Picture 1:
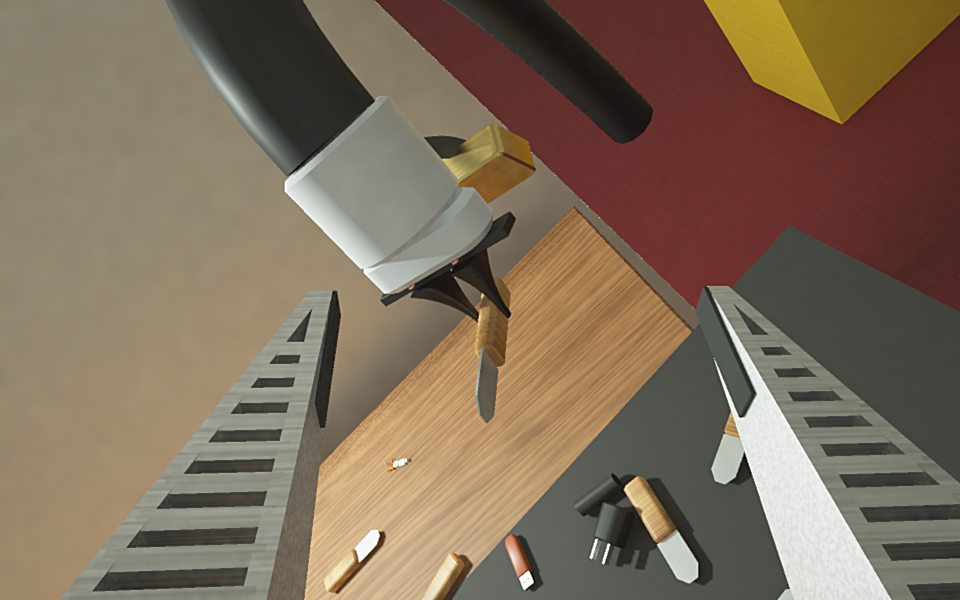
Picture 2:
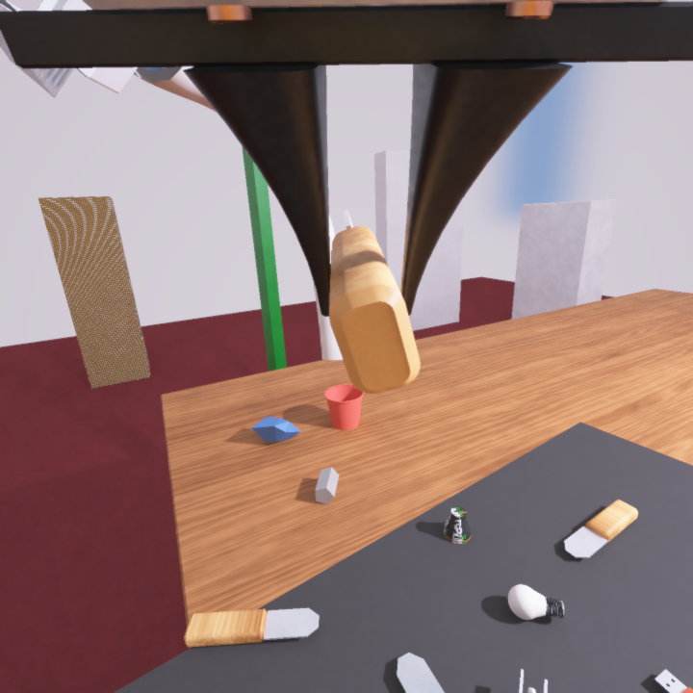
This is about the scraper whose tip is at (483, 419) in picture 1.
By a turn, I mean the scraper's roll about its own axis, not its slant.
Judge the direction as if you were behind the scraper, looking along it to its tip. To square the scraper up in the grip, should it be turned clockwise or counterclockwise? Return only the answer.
Clockwise
